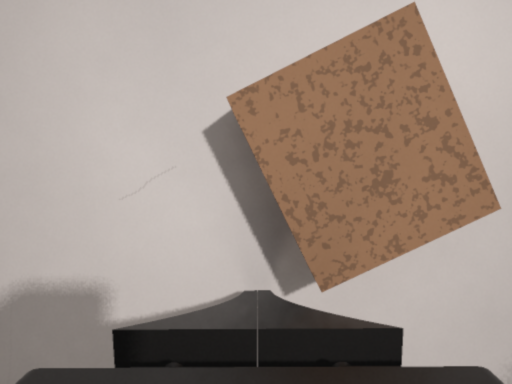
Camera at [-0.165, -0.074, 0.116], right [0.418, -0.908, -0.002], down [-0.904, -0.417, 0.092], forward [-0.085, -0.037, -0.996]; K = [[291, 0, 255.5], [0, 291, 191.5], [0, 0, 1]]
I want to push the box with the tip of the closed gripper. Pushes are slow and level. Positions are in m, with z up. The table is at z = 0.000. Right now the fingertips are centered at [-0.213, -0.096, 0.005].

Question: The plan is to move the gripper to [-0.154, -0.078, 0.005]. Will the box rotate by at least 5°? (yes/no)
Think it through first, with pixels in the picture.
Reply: The push goes from [257, 300] to [278, 143].
In the picture, it goes mostly up.
The center of mass is at [355, 154]. Projected to the push's height, it's at [350, 155].
The push's line passes left of the center of mass.
Pushing up, left of the center of mass, turns it clockwise.
Answer: yes

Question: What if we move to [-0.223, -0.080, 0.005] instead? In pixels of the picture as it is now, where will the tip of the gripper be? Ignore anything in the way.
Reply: [209, 305]

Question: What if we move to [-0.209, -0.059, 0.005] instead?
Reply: [175, 250]

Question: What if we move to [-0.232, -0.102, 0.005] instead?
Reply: [250, 346]
